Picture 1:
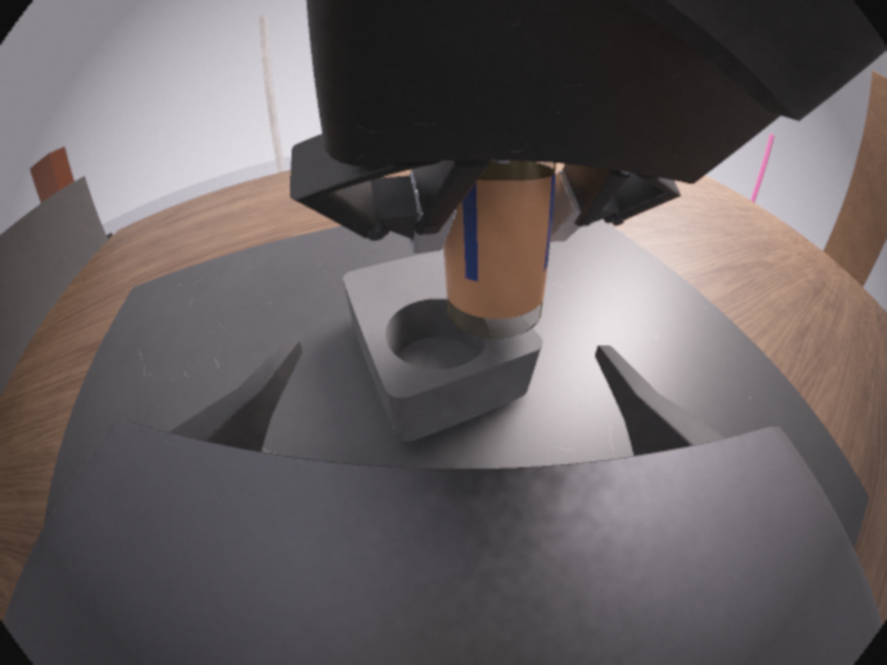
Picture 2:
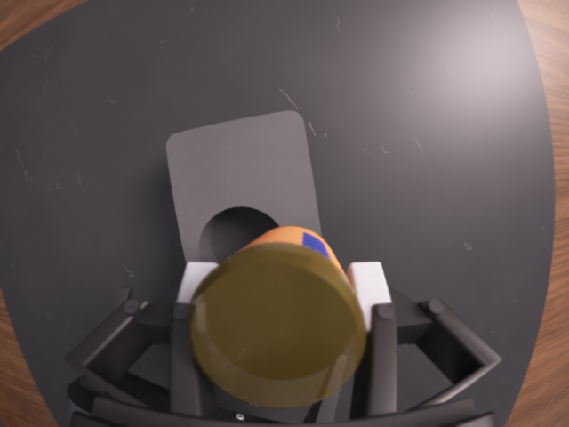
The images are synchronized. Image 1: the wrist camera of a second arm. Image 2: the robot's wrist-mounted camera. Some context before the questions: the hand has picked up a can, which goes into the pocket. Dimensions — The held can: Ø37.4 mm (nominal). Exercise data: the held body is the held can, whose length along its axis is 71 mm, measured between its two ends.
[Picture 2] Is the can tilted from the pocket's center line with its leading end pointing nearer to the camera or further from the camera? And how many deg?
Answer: 3 deg further
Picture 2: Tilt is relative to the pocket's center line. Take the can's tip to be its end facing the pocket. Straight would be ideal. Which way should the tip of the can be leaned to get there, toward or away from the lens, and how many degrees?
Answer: Toward the lens, 3°
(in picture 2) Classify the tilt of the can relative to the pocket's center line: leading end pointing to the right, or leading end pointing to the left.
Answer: right
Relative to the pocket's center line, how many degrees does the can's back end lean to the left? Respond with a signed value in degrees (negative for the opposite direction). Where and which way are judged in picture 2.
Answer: 4
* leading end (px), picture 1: (494, 311)
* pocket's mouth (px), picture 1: (437, 329)
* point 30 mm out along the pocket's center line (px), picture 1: (436, 266)
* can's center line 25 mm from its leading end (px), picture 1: (496, 255)
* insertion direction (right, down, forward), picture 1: [-0.01, 0.73, 0.68]
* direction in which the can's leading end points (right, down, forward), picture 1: [0.07, 0.77, 0.64]
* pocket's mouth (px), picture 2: (242, 252)
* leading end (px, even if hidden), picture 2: (291, 267)
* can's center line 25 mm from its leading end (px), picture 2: (287, 282)
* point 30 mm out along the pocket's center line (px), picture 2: (229, 271)
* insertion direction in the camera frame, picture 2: [0.02, -0.09, 1.00]
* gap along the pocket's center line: 8 mm
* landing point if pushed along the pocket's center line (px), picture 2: (291, 262)
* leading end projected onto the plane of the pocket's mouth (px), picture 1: (492, 327)
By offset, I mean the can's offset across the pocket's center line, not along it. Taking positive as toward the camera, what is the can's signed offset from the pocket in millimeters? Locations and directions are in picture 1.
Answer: -4 mm
